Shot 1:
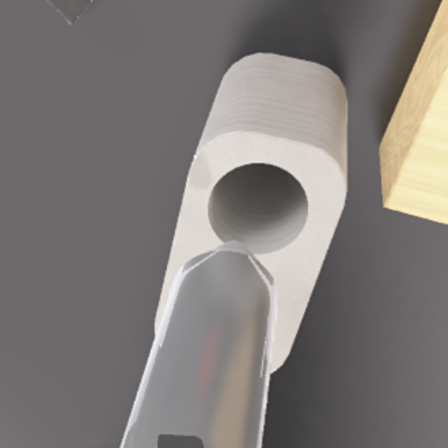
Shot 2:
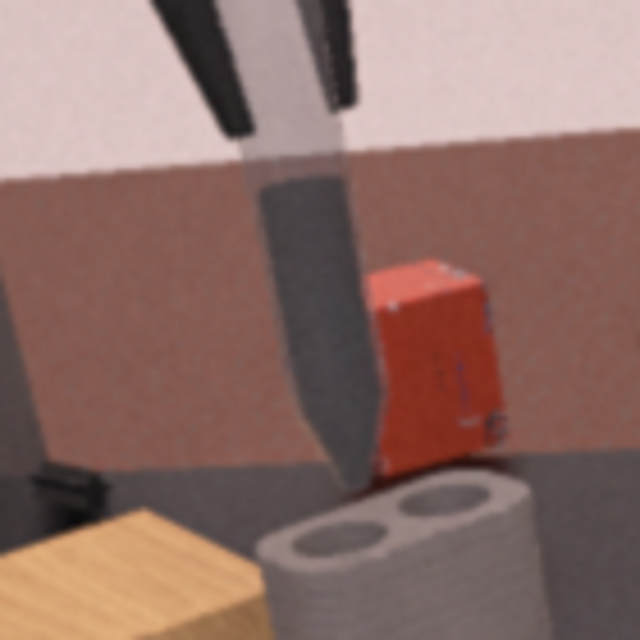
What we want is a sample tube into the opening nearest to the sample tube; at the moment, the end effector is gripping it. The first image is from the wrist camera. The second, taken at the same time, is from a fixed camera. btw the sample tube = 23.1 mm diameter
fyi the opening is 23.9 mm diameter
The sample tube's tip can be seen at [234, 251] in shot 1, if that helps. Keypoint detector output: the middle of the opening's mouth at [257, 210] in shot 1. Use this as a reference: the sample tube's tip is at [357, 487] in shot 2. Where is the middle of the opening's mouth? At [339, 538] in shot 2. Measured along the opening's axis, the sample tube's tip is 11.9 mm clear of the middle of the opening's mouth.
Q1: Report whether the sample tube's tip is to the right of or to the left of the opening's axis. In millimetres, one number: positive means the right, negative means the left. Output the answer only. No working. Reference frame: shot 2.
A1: 6.4

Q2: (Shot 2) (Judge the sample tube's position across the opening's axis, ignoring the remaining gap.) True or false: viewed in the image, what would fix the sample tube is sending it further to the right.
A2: False
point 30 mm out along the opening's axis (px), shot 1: [245, 272]
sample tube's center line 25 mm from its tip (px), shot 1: [221, 308]
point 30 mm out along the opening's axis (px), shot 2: [316, 419]
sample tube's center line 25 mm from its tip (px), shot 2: [338, 386]
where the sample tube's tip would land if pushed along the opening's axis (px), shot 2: [365, 534]
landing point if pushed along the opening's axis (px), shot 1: [239, 228]
